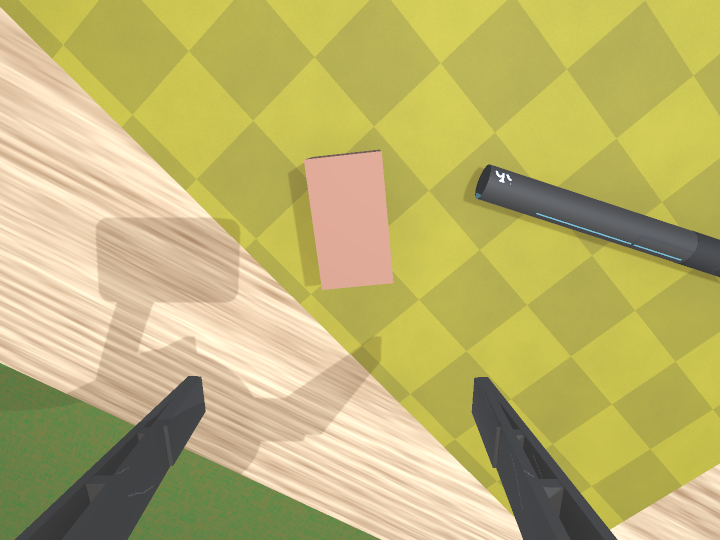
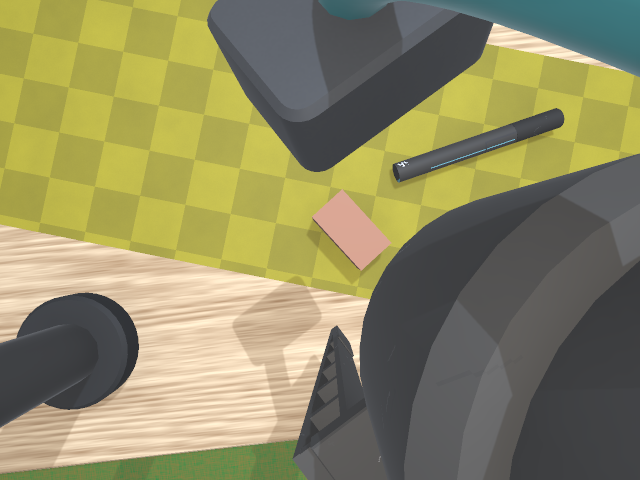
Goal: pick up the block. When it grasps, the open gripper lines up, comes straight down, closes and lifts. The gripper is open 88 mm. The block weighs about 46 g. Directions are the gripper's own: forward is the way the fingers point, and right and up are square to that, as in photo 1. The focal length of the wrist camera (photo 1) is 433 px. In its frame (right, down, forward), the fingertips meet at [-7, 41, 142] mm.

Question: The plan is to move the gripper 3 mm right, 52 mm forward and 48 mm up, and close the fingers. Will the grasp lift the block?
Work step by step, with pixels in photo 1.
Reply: Open fingertips: [243, 220] and [457, 220]
Their height above the table: 32 mm
Way in: clear.
Between the pads: nothing. They close 2 mm short of it.
Answer: No

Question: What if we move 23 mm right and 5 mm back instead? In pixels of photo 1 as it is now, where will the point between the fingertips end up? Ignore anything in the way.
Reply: [409, 403]

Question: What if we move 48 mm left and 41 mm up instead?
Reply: [176, 274]
